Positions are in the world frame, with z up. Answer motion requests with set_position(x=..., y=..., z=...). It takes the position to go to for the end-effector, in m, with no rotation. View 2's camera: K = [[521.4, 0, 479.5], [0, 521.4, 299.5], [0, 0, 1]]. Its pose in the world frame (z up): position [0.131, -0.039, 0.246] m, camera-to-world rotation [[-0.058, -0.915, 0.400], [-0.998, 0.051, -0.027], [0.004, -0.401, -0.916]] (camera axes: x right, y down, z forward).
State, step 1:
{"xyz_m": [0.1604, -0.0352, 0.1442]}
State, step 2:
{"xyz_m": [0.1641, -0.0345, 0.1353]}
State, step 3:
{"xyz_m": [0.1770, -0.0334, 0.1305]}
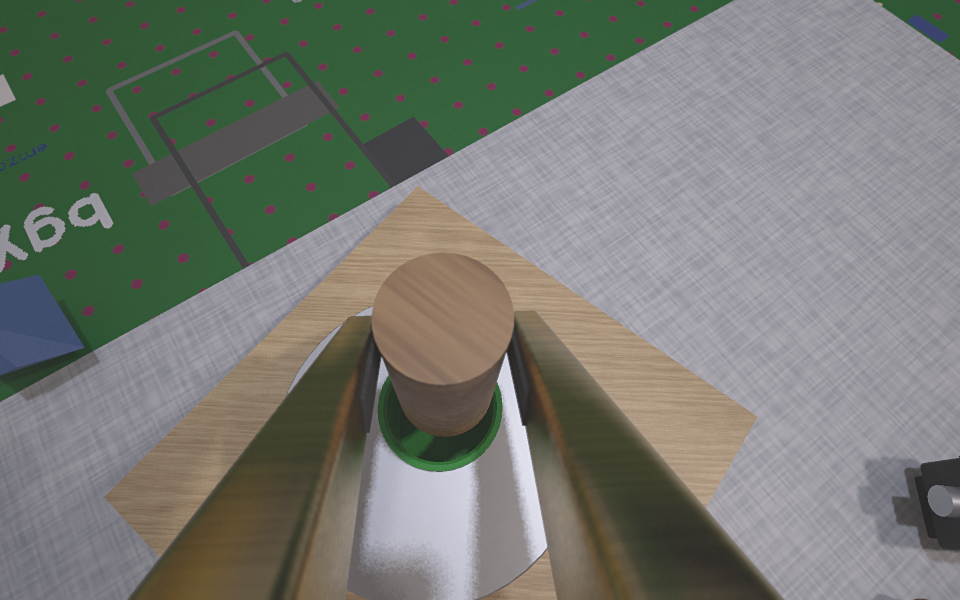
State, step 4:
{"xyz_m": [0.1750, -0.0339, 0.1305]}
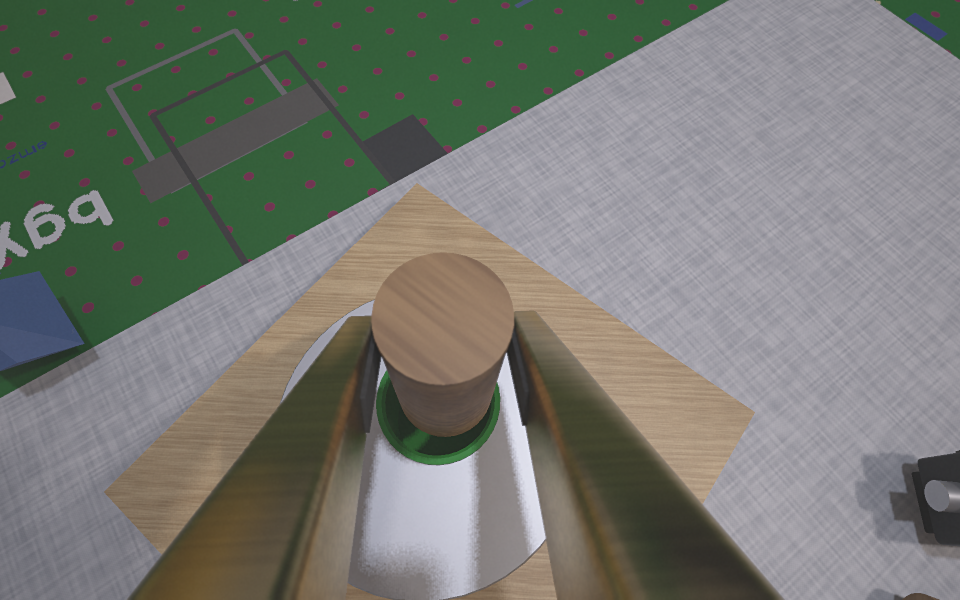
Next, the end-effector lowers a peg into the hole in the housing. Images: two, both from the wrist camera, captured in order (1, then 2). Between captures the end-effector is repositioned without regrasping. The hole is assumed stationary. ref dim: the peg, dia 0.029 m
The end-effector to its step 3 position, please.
set_position(x=0.1770, y=-0.0334, z=0.1305)
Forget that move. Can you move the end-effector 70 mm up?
set_position(x=0.1750, y=-0.0339, z=0.2005)
